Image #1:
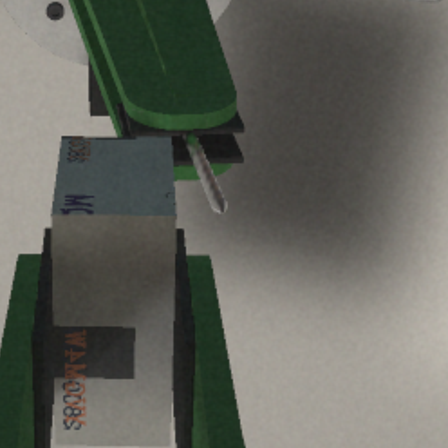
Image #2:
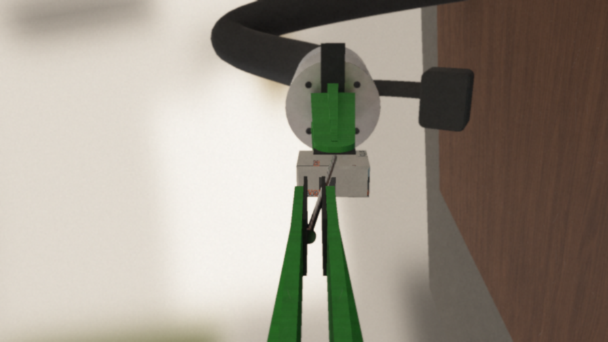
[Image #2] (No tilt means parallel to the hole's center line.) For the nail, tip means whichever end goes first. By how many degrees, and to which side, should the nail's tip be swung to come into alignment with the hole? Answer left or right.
8 degrees, left
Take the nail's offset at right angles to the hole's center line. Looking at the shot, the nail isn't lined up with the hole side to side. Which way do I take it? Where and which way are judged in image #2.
Left
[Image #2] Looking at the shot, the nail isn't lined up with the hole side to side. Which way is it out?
Right
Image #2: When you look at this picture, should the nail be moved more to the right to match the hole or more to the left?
left
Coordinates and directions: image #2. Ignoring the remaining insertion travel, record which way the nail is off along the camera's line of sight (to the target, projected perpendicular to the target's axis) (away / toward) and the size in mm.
Toward, 16.9 mm
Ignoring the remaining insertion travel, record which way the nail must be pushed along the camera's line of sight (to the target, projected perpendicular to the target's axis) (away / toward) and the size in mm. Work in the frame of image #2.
Away, 16.9 mm
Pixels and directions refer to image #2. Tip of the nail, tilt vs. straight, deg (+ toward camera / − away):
4°
